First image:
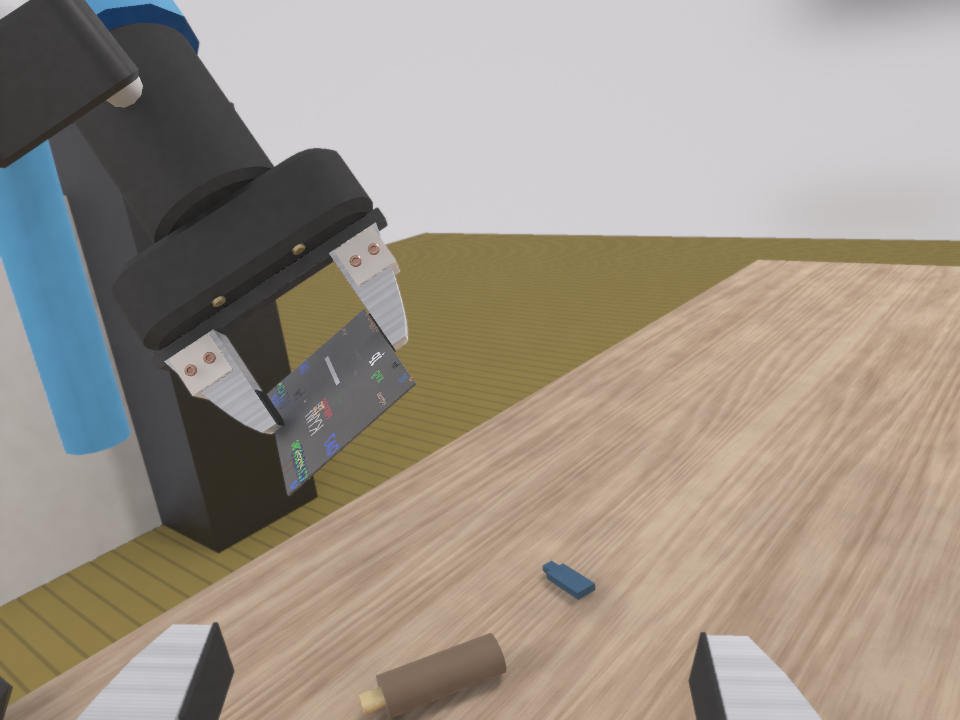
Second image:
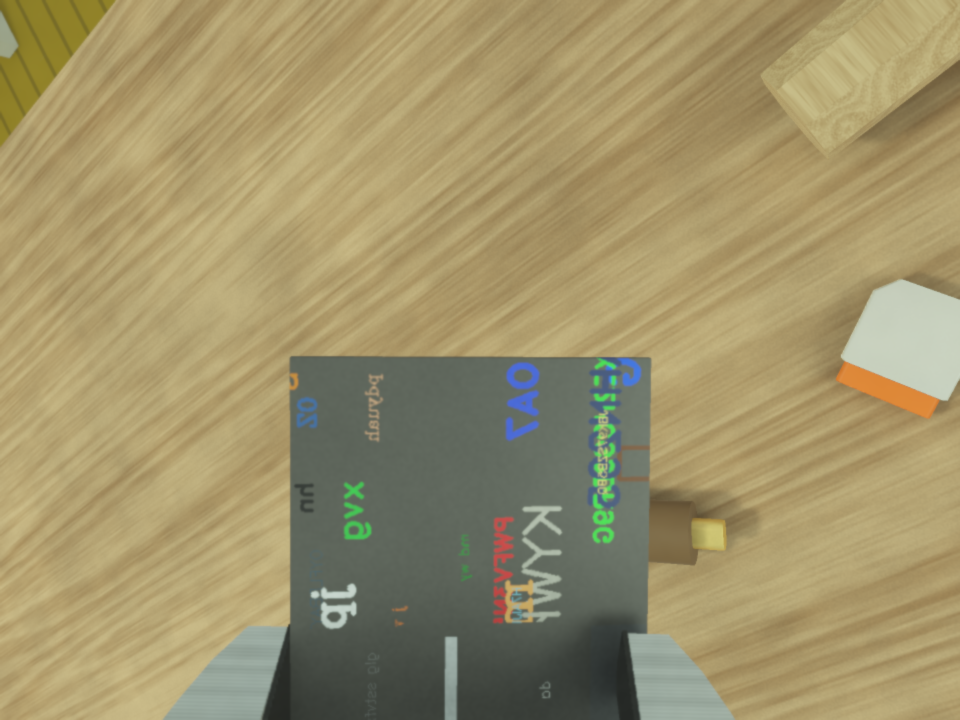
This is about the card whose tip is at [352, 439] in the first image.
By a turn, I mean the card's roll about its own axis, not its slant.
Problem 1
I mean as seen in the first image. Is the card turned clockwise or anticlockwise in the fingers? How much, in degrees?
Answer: anticlockwise, 8°
